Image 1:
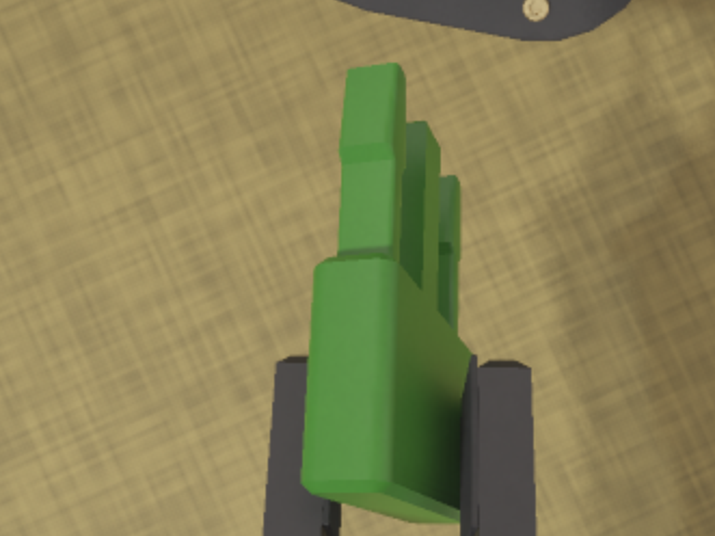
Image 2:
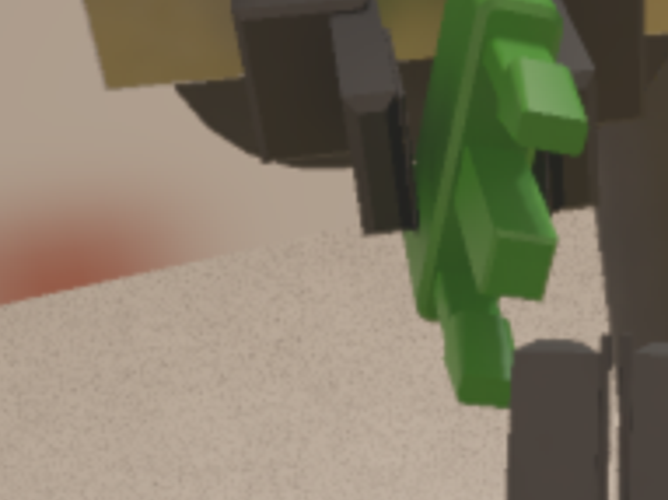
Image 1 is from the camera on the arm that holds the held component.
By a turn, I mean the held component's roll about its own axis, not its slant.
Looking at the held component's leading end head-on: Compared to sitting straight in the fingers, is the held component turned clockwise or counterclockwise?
Clockwise

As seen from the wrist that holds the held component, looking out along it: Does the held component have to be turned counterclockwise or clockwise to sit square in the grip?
Clockwise

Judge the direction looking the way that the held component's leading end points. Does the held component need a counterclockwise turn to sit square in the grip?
No

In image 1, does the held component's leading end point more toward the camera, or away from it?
Away
